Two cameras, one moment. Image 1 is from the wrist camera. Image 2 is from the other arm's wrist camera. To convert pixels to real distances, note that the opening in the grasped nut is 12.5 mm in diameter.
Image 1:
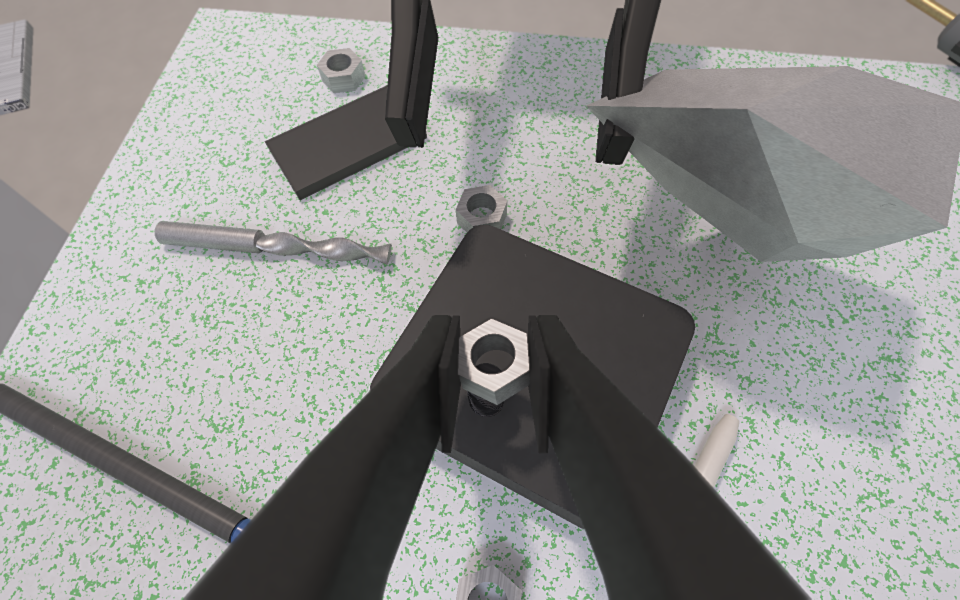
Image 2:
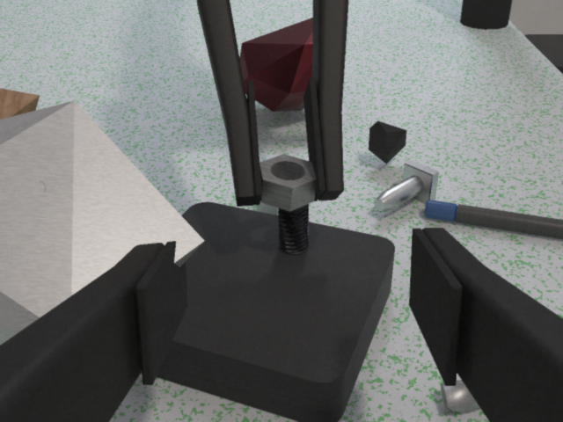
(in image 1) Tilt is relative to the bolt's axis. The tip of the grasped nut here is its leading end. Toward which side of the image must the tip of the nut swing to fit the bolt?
Left
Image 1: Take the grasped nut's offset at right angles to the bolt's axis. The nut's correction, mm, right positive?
-3.1 mm
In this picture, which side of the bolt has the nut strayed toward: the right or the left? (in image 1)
It has strayed toward the right.
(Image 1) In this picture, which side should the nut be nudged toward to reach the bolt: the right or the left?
It should be nudged toward the left.
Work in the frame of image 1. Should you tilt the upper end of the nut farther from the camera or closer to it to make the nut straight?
closer
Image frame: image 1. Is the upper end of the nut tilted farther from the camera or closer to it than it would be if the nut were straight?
farther
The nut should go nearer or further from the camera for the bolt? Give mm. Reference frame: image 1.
Nearer, 1.7 mm.
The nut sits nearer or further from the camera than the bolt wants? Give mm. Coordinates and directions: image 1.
Further, 1.7 mm.
